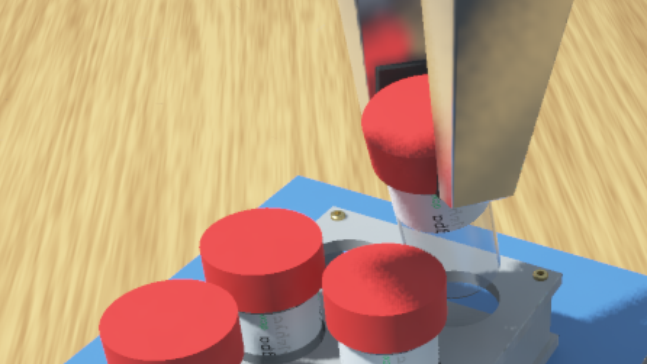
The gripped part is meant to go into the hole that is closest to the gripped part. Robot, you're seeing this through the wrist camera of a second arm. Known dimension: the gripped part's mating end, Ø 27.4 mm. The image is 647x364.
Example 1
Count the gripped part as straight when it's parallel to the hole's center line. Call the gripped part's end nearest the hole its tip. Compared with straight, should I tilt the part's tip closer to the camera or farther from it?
Closer to the camera.
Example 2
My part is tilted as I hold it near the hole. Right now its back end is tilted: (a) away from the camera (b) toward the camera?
b
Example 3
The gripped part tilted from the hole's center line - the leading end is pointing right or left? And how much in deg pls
Right, 7 degrees
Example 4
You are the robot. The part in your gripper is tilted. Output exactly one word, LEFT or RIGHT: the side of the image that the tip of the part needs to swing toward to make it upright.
LEFT
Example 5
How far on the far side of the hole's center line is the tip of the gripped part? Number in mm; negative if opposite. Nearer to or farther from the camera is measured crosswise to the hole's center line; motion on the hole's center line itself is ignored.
-2.9
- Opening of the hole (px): (453, 297)
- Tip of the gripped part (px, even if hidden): (455, 266)
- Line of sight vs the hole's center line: 53 degrees
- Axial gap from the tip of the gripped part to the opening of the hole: 14.2 mm
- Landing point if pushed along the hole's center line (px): (456, 303)
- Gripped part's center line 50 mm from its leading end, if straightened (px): (453, 118)
